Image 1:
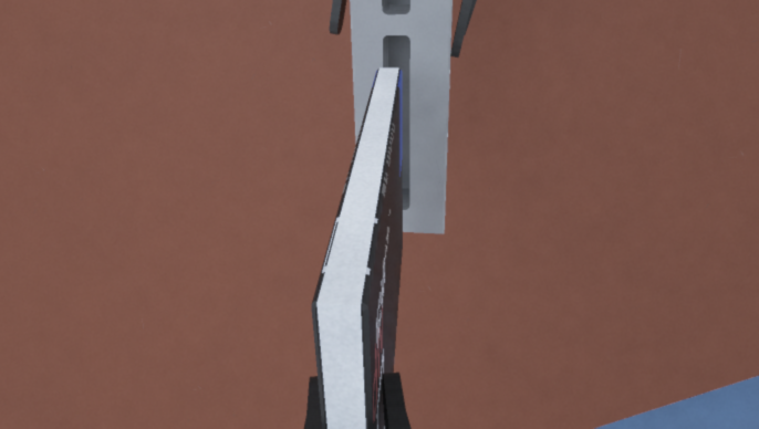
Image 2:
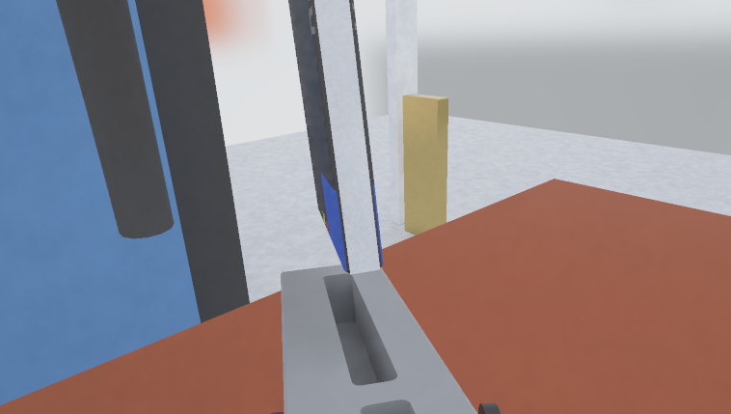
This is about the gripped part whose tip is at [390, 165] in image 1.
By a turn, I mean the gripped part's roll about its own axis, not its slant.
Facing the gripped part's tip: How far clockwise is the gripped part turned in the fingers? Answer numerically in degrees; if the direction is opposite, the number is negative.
0
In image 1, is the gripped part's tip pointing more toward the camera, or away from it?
Away
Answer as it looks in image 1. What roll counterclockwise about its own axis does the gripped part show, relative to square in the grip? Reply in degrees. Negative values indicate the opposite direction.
0
